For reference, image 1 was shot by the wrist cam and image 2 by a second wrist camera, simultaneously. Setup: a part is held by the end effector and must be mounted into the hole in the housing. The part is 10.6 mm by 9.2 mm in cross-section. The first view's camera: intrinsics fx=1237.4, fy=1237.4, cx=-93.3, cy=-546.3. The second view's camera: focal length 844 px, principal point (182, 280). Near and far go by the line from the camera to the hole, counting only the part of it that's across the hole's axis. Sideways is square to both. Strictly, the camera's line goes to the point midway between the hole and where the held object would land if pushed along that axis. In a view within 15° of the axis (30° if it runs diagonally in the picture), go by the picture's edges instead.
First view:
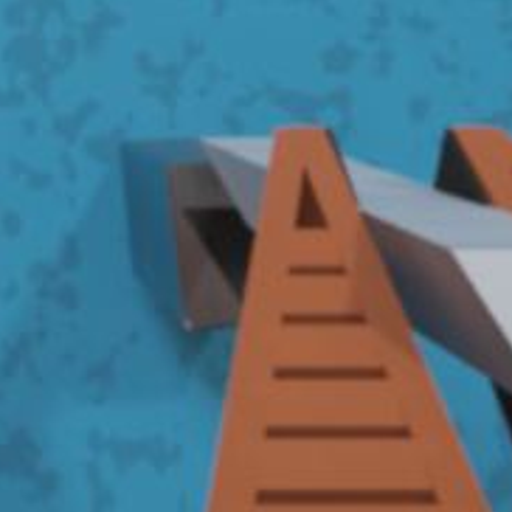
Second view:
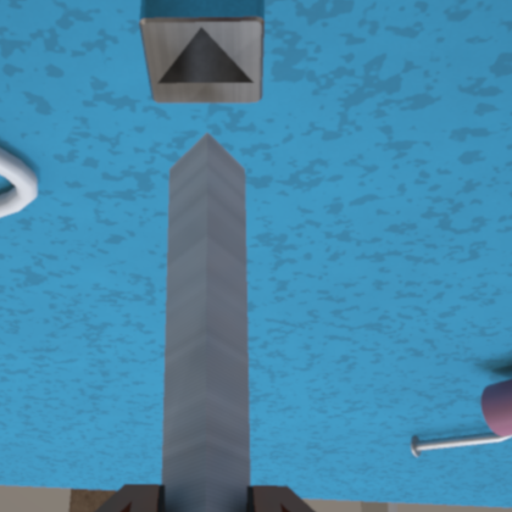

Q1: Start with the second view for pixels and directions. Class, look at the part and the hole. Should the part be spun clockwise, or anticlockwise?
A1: anticlockwise

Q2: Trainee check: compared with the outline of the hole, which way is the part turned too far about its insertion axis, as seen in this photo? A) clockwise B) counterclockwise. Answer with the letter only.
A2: A

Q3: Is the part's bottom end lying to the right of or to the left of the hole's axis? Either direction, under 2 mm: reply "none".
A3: none
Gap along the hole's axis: 8.6 mm
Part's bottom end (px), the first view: (243, 166)
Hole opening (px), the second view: (204, 65)
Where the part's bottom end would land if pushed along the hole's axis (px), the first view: (224, 159)
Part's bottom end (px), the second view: (207, 157)
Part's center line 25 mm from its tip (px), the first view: (304, 195)

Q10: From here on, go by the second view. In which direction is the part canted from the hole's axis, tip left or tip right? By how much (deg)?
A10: 1° left

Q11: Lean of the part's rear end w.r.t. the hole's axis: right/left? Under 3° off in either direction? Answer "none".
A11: none

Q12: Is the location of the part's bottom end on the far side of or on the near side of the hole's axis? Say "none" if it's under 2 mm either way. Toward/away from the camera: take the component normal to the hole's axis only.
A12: Far side

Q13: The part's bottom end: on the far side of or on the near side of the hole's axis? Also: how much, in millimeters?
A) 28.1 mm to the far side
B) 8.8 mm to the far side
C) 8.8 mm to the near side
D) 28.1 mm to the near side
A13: B

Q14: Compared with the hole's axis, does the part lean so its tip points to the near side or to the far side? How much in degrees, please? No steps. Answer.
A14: 1° to the far side
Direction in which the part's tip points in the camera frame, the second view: [0.02, -0.91, 0.41]
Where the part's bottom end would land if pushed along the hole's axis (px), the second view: (209, 105)
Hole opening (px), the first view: (238, 241)
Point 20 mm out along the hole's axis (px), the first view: (287, 271)
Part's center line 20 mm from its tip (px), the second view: (206, 291)
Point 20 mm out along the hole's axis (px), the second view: (199, 199)
